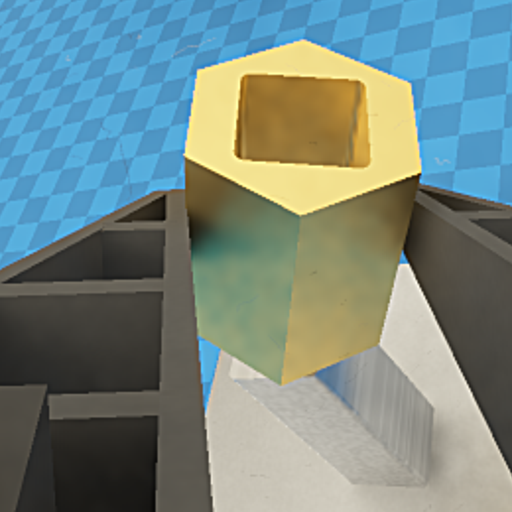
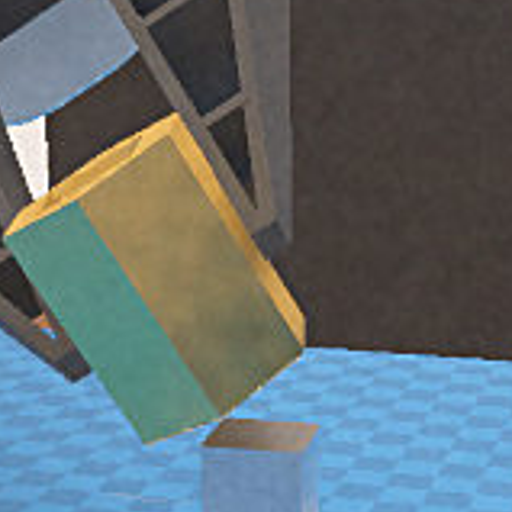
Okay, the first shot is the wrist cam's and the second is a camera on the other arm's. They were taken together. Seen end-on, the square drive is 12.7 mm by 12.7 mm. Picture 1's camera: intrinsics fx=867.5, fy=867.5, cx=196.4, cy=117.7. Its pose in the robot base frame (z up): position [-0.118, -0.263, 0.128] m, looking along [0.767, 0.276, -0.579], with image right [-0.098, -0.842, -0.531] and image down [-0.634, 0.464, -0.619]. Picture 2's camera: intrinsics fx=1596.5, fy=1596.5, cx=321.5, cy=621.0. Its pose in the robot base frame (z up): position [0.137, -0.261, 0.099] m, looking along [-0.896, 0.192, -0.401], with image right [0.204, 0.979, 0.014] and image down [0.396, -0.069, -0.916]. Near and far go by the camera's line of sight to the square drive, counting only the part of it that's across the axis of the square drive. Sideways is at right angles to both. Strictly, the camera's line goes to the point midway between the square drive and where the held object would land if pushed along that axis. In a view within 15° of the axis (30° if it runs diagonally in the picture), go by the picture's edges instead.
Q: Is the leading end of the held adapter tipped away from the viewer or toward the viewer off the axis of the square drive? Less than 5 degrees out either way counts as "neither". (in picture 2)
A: neither

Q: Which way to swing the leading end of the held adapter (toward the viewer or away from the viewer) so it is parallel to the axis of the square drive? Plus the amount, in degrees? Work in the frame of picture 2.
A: Toward, 2 degrees

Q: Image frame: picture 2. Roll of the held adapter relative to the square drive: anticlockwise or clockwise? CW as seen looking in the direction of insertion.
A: Anticlockwise

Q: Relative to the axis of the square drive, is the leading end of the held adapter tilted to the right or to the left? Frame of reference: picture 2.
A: Right

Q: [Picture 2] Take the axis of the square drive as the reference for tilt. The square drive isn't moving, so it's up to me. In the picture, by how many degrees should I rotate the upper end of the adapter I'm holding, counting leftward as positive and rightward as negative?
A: -32°

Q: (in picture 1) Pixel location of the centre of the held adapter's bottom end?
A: (283, 292)

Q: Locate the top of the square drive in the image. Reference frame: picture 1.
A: (279, 331)

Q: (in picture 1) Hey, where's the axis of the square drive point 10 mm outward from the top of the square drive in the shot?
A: (240, 292)

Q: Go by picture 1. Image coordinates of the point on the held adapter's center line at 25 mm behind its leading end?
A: (299, 147)

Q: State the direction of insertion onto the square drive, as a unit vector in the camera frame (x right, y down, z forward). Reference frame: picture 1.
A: [0.53, 0.62, 0.58]

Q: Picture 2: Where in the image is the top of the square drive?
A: (261, 434)

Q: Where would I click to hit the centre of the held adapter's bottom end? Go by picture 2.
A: (227, 383)

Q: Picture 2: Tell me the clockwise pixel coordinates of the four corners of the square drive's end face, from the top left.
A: (224, 417), (321, 423), (301, 453), (198, 446)

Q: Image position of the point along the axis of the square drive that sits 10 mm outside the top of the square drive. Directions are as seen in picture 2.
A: (261, 355)

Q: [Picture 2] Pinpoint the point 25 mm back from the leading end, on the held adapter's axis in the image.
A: (111, 205)

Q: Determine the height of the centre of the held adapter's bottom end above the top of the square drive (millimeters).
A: 7 mm

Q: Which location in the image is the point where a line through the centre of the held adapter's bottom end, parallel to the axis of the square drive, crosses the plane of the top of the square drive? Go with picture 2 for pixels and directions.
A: (227, 436)

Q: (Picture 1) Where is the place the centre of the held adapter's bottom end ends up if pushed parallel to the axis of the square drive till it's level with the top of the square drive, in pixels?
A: (308, 319)
